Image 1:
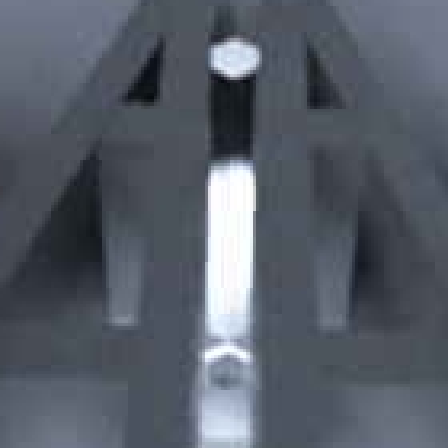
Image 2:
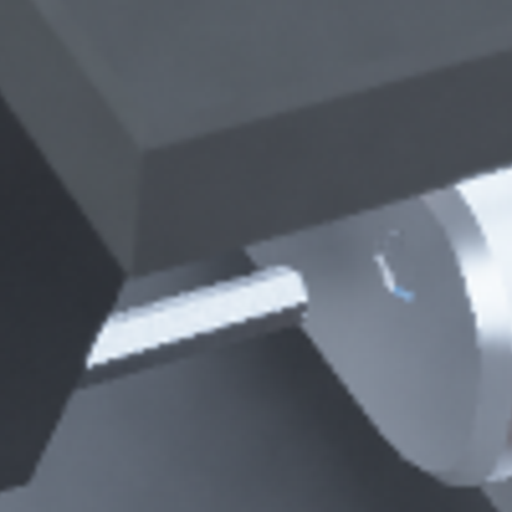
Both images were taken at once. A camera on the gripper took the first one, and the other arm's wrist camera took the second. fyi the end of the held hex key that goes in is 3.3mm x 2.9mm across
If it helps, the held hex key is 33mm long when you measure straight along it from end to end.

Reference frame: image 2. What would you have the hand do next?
It's lined up and straight, so slide it straight in.
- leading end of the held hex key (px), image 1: x=227, y=323
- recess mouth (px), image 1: x=226, y=368
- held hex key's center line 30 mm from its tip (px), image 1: x=234, y=51
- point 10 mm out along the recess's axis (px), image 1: x=228, y=295
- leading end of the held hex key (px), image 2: x=296, y=293
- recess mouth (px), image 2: x=395, y=262
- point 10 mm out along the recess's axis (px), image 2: x=233, y=310
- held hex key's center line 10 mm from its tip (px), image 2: x=131, y=342
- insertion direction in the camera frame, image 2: [0.92, -0.23, 0.31]
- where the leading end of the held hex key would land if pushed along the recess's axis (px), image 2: x=395, y=263
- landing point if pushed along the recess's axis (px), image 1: x=226, y=367
